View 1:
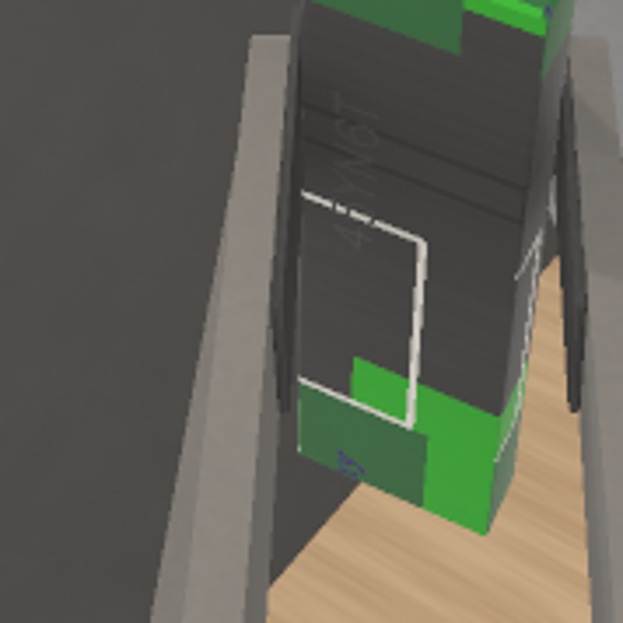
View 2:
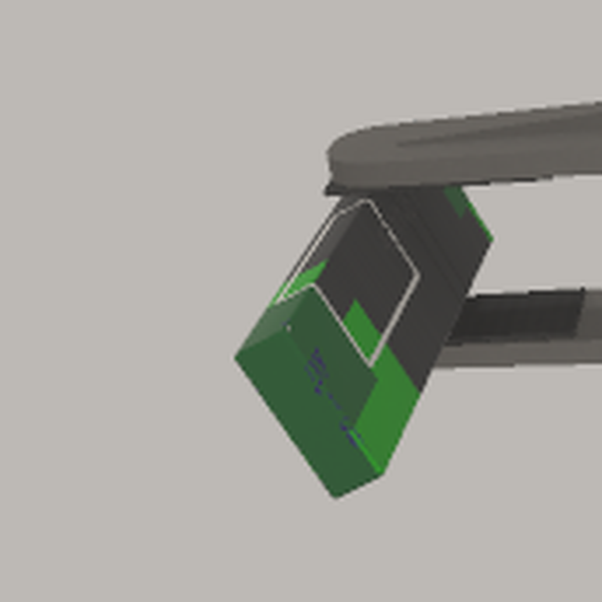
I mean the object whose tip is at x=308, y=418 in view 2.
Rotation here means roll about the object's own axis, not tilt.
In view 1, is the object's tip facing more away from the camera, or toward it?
away
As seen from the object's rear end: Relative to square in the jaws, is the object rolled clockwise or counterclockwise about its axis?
clockwise
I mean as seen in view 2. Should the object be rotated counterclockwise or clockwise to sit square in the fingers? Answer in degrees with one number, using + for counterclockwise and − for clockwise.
-24
